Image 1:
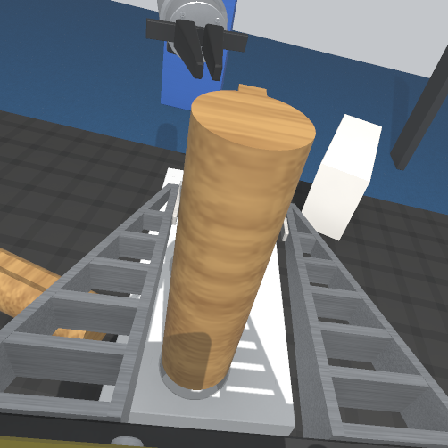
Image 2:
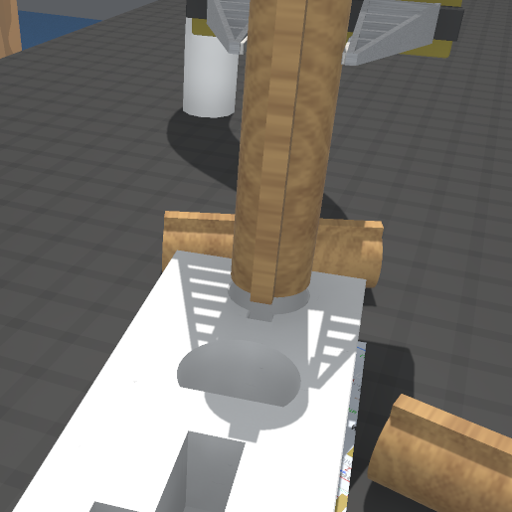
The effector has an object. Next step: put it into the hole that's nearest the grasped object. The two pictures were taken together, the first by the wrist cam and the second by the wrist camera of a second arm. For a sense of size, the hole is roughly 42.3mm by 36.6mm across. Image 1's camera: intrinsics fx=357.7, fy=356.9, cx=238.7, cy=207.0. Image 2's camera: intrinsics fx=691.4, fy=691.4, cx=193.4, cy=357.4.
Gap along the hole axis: 8.1 mm
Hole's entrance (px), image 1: [195, 362]
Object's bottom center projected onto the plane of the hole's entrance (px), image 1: [195, 361]

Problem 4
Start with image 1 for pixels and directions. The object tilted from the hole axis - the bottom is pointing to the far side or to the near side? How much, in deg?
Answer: 0°
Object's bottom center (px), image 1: [197, 354]
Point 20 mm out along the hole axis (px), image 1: [200, 342]
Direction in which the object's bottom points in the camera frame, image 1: [-0.20, 0.76, 0.62]
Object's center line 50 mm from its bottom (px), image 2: [282, 169]
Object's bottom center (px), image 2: [270, 276]
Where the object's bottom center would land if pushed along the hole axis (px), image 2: [268, 292]

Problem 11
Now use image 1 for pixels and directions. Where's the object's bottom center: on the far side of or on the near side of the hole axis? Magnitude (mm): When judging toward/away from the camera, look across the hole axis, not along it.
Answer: Far side, 0.1 mm
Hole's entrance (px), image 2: [268, 292]
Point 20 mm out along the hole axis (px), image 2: [272, 253]

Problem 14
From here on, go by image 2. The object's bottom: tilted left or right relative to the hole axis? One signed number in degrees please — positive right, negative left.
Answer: 0

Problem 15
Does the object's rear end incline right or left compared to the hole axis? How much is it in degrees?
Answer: 0°
